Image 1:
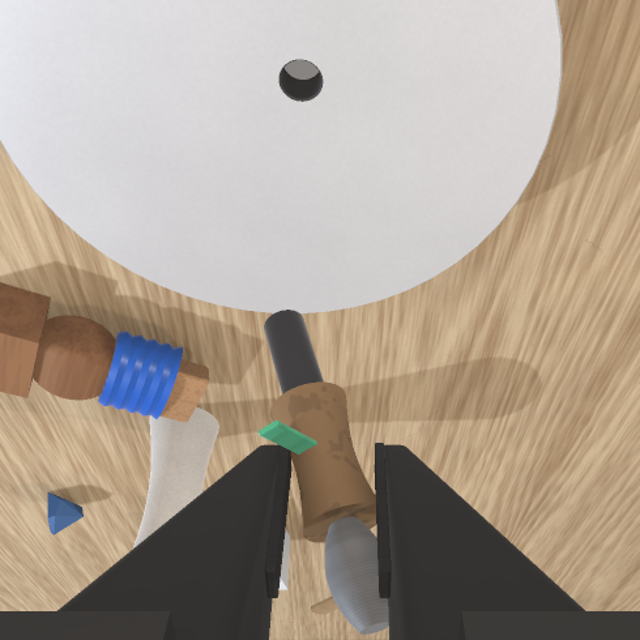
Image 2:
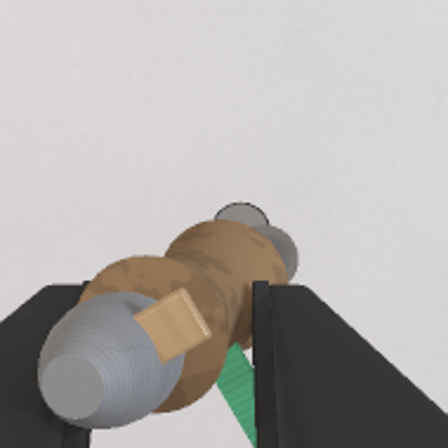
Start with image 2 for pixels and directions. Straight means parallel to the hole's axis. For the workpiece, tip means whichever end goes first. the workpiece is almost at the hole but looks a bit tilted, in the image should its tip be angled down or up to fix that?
its tip should be angled up.
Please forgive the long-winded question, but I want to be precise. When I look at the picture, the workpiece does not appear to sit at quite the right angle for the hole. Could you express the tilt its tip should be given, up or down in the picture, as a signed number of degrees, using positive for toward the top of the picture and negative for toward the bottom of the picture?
+2.8°
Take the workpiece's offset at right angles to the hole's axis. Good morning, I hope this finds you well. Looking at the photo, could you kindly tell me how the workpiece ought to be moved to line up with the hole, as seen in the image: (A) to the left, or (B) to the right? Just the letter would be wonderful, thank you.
A
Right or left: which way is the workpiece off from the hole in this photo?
It's off to the right.
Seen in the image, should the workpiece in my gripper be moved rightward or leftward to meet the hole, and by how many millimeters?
Leftward, 1.3 mm
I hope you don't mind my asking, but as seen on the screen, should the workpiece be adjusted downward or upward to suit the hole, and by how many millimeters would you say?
Downward, 7.0 mm
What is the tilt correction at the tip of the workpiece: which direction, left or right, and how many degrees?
Left, 15.8°
